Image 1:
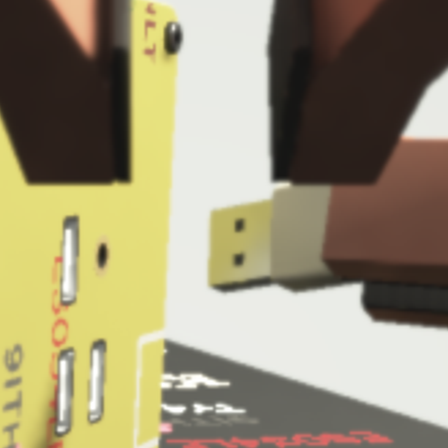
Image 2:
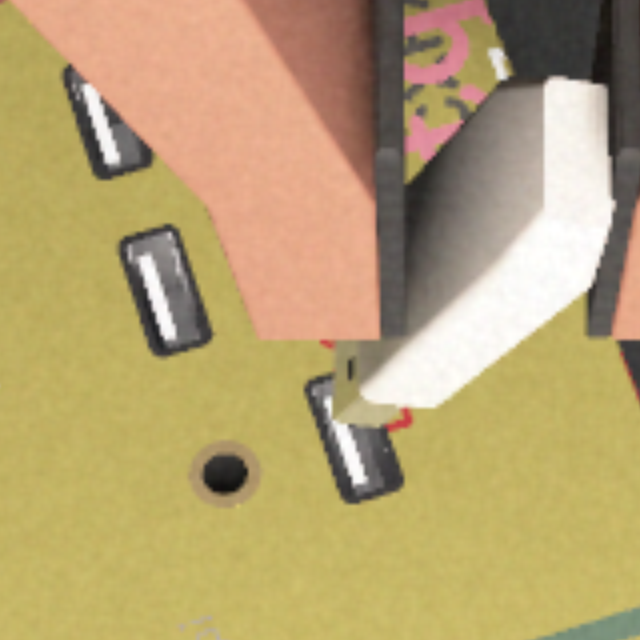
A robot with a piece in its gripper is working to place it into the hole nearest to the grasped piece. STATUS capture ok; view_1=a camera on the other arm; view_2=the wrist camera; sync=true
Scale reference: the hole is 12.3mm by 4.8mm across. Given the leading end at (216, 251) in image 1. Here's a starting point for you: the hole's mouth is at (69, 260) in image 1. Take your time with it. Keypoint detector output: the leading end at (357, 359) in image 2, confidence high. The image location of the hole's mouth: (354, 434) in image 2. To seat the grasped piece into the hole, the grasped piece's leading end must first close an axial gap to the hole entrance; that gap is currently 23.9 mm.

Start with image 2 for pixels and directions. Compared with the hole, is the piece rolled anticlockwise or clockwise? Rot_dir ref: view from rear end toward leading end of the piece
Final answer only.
clockwise
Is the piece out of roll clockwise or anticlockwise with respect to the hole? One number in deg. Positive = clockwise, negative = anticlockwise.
18
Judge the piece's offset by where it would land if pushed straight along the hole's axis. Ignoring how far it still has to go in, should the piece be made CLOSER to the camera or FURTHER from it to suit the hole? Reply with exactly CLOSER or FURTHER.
FURTHER
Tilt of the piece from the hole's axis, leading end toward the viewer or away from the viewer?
away
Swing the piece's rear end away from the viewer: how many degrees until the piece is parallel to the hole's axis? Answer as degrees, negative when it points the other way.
9
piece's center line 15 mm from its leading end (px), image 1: (301, 237)
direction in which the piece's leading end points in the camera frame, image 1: [-0.80, 0.08, 0.60]
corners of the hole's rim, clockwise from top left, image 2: (311, 386), (358, 372), (396, 482), (349, 497)
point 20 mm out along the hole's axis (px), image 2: (347, 348)
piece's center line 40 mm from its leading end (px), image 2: (524, 203)
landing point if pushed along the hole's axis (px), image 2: (364, 461)
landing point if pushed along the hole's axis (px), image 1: (70, 241)
